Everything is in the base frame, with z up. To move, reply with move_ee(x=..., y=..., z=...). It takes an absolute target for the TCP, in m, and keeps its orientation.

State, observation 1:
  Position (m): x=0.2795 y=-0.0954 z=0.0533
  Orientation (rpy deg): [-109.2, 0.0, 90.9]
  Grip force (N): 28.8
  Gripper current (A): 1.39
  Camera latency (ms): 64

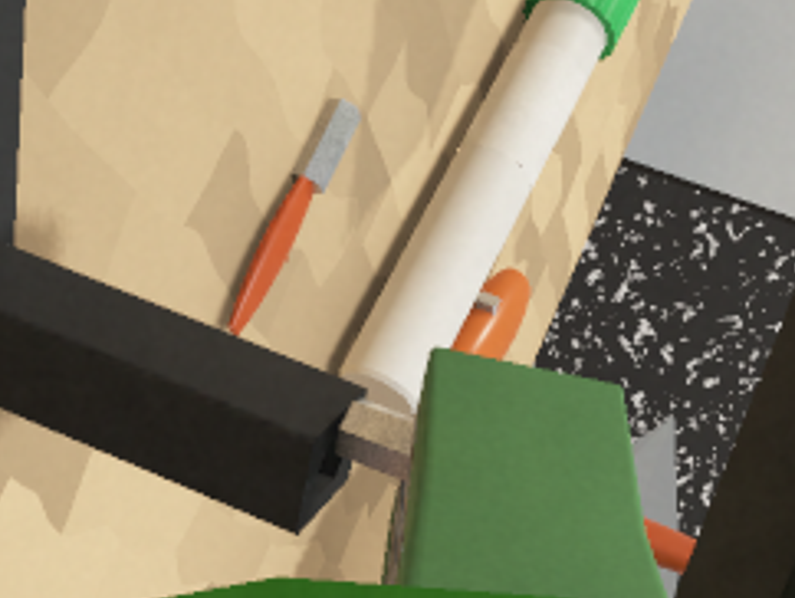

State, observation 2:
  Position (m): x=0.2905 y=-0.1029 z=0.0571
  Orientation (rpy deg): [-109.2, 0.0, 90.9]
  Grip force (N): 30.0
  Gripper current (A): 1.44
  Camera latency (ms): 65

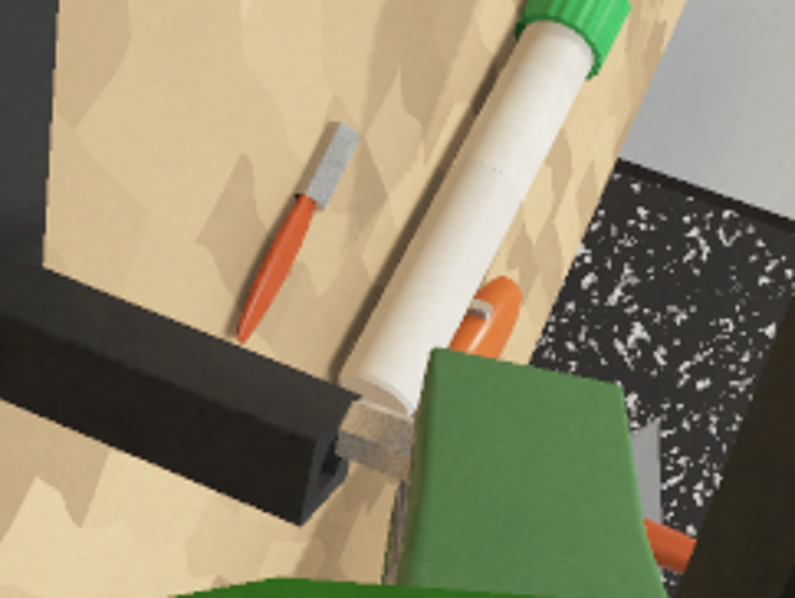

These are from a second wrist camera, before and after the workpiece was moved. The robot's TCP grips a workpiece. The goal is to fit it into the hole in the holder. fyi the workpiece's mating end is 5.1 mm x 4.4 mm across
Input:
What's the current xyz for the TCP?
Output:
x=0.2905 y=-0.1029 z=0.0571

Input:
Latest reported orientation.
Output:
[-109.2, 0.0, 90.9]

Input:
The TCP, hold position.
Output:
move_ee(x=0.2905, y=-0.1029, z=0.0571)

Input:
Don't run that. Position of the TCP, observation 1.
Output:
x=0.2795 y=-0.0954 z=0.0533
